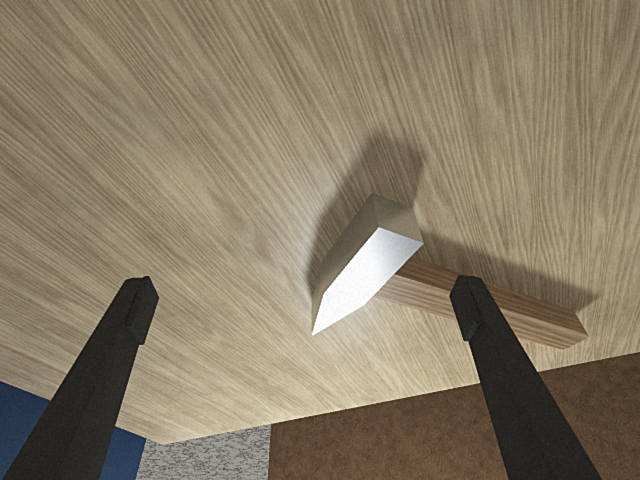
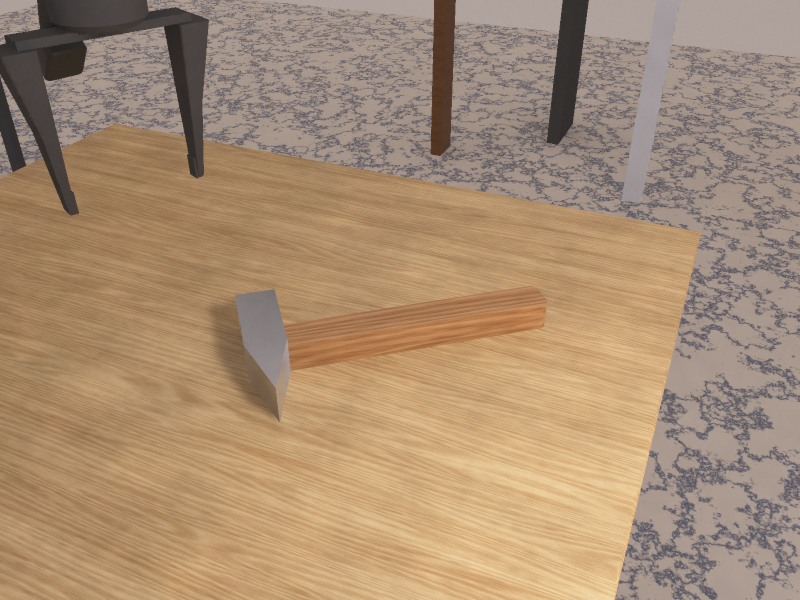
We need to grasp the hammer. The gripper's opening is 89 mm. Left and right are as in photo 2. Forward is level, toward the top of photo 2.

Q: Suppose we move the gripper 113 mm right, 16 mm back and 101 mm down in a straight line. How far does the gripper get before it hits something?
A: About 140 mm
